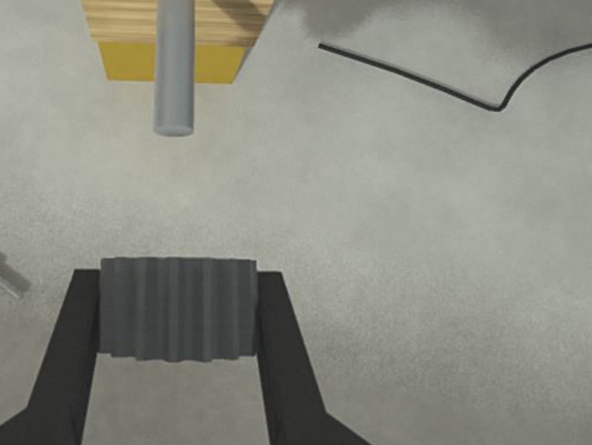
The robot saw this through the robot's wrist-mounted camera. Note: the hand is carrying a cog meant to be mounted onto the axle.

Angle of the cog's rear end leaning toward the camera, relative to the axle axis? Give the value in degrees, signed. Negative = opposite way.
0
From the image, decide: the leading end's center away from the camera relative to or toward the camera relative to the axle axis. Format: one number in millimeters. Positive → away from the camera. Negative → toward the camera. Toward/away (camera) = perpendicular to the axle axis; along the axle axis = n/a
-4.4
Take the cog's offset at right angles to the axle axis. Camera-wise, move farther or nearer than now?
Farther
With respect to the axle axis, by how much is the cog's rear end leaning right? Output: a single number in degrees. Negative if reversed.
0
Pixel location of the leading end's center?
[178, 259]
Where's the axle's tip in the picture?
[173, 131]
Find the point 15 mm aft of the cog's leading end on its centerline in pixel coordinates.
[177, 328]
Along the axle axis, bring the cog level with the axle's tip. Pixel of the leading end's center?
[180, 126]
